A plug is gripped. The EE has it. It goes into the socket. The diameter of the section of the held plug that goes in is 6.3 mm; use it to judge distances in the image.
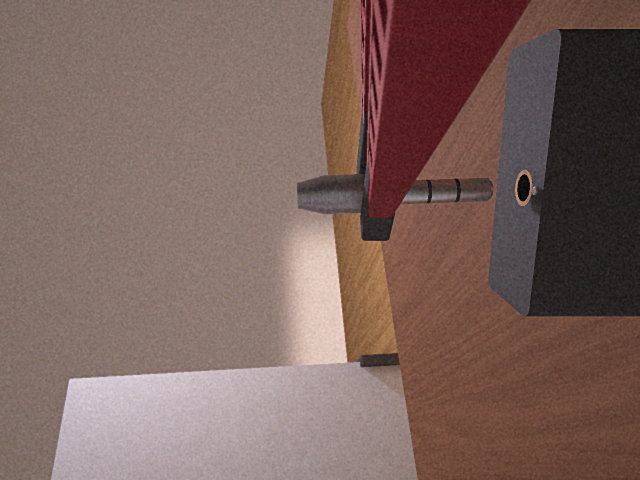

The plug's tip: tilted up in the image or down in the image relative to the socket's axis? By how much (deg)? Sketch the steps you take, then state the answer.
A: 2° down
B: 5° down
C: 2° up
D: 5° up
Tip at (490, 189)
50 mm back along its center line: (303, 195)
If it were straight, that would be at (303, 189)
The difference has a component of 6.1 px down in the image
At about 3.77 px/mm, that's 6.1 / 3.77 = 1.6 mm
Its back end leans asin(1.6 / 50) = 2° that way, so its tip points up in the image
=> C

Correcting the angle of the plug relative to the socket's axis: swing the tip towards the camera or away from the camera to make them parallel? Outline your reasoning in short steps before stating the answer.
If it were straight, the plug would be seen about 69° from end-on
It's seen about 67° from end-on
Its back end leans 69 - 67 = 2° towards the camera, so its tip points away from the camera
=> Towards

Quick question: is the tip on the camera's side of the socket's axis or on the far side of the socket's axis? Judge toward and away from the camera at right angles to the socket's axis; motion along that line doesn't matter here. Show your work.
Tip at (490, 189), socket at (523, 187)
Gap along the axis ≈ 7.5 mm
Pushed straight in, it lands at (517, 189)
Its miss has a component of 5.6 px away from the camera
Scale that way ≈ 1.76 px/mm
Offset = 5.6 / 1.76 = 3.2 mm
=> Far side
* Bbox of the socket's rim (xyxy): [517, 174, 530, 201]
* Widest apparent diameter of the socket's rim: 27 px
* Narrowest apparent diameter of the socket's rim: 13 px
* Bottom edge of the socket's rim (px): (522, 201)
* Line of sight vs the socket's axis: 65°
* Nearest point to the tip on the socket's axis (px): (494, 187)
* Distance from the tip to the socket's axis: 3.2 mm
